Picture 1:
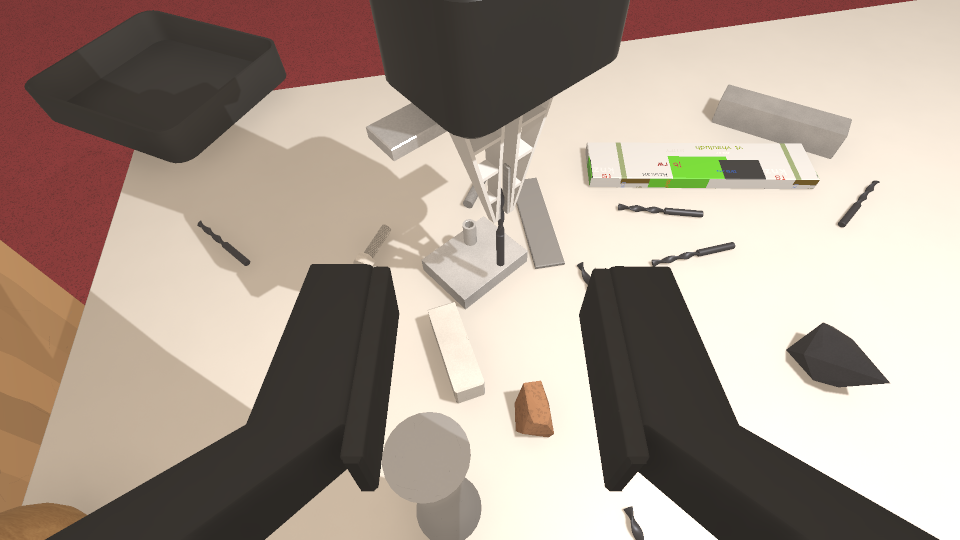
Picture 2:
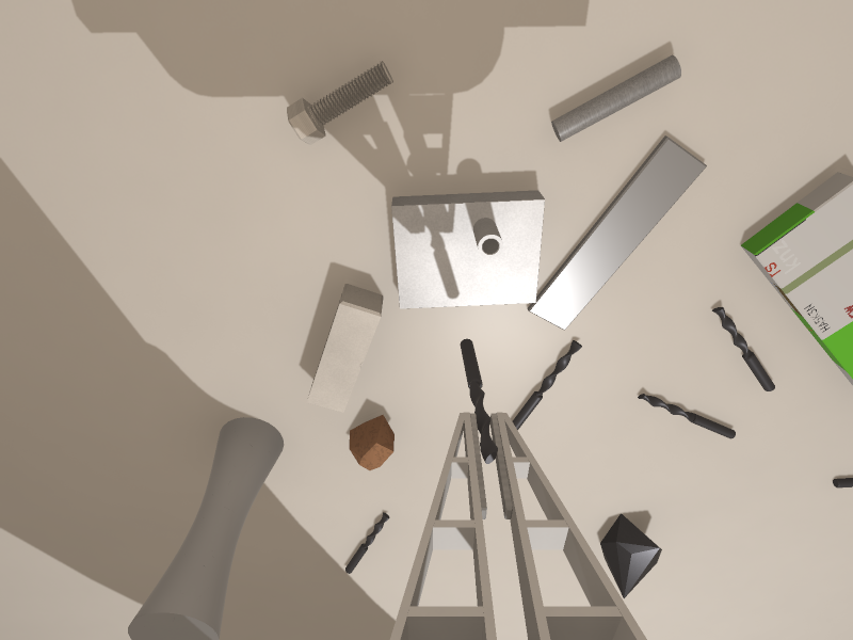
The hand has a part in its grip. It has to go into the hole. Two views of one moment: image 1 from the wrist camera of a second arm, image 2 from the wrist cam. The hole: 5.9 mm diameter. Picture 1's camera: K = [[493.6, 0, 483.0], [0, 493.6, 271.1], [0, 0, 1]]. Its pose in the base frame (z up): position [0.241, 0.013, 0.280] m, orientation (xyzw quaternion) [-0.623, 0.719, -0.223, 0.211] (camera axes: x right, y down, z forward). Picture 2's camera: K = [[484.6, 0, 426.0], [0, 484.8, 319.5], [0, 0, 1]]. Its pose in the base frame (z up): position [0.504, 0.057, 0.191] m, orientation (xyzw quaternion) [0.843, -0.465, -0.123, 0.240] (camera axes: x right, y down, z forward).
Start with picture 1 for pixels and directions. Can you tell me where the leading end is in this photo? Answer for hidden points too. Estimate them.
[500, 263]

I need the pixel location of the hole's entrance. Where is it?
[469, 224]

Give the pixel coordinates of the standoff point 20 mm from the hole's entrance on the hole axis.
[467, 203]

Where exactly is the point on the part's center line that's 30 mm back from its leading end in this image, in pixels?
[500, 230]

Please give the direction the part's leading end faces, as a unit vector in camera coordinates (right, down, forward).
[0.03, 0.62, 0.78]

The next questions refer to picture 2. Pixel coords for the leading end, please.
[466, 343]

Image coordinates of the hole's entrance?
[490, 246]

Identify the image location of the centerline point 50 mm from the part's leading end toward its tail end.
[485, 429]

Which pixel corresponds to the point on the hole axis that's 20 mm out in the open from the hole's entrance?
[498, 270]

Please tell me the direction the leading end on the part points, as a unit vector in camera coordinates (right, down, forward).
[-0.04, -0.48, 0.87]

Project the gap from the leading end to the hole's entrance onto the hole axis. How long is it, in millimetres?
2 mm

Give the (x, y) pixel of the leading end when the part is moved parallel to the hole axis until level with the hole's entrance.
[465, 340]

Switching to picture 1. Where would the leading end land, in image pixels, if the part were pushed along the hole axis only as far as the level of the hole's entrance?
[500, 265]

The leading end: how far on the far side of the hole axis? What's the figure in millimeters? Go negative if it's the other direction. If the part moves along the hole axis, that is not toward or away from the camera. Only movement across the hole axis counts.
-36

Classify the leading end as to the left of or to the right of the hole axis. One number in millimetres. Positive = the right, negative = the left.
19

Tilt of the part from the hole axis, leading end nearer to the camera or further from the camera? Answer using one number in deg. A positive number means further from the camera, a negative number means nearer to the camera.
-2.7

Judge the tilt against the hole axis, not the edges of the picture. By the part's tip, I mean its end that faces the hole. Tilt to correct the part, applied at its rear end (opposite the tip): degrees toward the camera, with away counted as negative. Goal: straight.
2.7°

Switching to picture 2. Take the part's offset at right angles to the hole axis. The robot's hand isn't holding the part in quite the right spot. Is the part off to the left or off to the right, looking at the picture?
It's off to the left.

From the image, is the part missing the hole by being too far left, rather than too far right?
Yes
